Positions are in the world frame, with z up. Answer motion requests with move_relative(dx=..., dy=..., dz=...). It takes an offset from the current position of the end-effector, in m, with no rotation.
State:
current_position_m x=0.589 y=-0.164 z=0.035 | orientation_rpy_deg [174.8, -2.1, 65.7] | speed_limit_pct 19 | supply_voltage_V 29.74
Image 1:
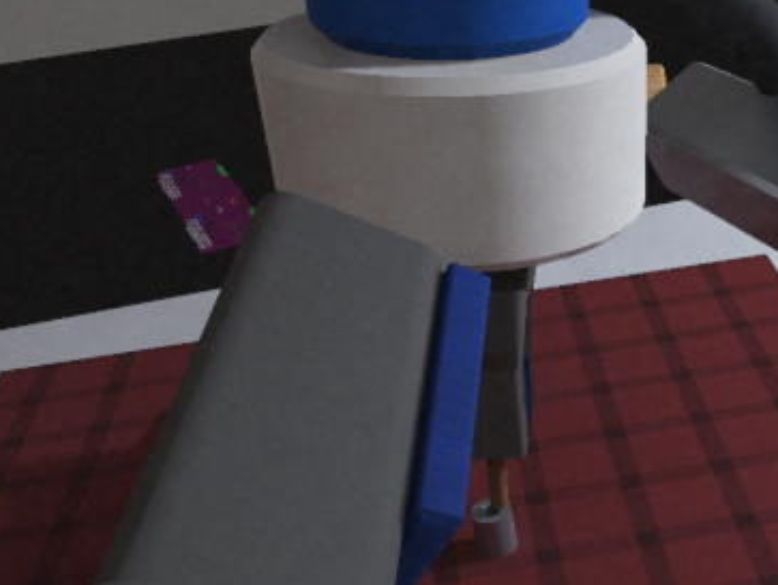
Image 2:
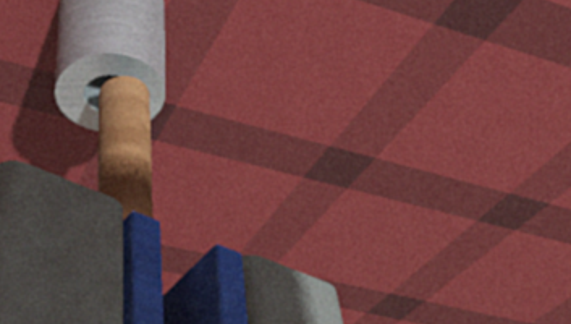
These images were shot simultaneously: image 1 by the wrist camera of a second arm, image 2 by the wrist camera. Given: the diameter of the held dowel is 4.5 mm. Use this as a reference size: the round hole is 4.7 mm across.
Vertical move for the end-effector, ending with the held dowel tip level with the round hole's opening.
move_relative(dx=0.000, dy=0.000, dz=-0.002)
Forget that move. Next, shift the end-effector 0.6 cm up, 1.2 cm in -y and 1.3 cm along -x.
move_relative(dx=-0.013, dy=-0.012, dz=0.006)
